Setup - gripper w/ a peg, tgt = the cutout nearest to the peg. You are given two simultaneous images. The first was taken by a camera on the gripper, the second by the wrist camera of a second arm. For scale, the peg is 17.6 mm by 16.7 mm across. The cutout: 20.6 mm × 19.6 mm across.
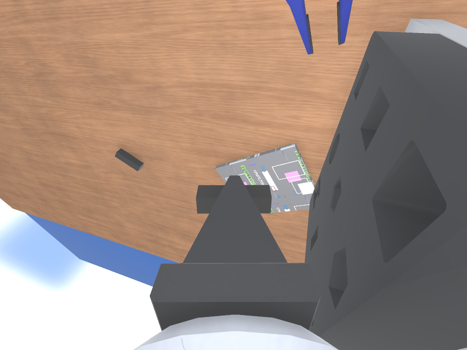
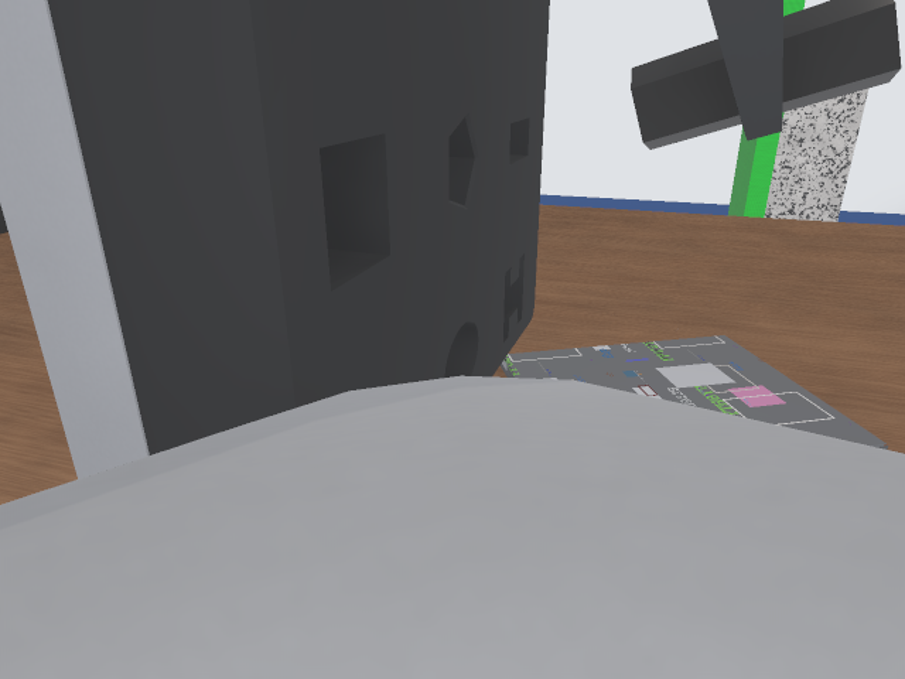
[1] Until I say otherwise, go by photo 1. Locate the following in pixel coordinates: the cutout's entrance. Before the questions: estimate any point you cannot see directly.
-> (335, 195)
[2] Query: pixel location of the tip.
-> (269, 199)
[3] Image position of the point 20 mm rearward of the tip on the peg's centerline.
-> (237, 199)
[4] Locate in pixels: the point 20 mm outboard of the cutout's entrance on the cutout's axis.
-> (301, 187)
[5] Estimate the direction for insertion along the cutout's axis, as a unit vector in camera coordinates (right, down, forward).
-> [0.95, 0.21, -0.24]
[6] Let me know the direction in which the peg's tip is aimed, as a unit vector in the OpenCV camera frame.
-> [1.00, -0.01, -0.01]
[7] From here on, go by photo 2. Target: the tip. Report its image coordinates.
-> (640, 111)
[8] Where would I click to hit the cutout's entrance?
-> (463, 164)
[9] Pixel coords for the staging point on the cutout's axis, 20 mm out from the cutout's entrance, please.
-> (548, 168)
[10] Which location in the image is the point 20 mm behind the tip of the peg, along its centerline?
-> (742, 79)
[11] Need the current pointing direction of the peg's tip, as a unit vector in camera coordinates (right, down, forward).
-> [-0.89, 0.16, 0.43]
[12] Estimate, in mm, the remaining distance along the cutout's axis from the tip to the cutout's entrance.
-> 38.0 mm
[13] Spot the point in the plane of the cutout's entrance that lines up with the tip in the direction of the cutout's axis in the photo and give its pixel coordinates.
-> (469, 107)
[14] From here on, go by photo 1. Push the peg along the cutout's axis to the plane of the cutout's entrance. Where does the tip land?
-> (333, 214)
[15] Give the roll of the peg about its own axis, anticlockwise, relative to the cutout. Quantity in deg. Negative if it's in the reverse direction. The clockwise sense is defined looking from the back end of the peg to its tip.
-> 3
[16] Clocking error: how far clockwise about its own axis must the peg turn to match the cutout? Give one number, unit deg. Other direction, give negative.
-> 3
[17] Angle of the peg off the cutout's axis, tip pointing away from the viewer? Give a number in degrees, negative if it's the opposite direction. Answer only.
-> 13
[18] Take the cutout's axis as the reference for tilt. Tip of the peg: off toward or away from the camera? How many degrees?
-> Away, 13°
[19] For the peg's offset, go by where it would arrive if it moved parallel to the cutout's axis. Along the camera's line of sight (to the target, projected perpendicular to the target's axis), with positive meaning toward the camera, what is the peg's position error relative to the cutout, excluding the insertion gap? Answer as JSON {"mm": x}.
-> {"mm": 5.1}
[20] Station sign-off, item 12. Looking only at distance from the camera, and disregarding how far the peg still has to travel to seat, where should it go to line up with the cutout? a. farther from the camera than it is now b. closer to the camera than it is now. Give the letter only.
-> a
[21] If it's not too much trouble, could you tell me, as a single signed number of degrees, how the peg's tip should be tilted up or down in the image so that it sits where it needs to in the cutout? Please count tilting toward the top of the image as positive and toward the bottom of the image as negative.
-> -13°
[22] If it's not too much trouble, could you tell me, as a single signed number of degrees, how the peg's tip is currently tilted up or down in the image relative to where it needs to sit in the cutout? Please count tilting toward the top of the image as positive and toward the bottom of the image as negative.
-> +13°
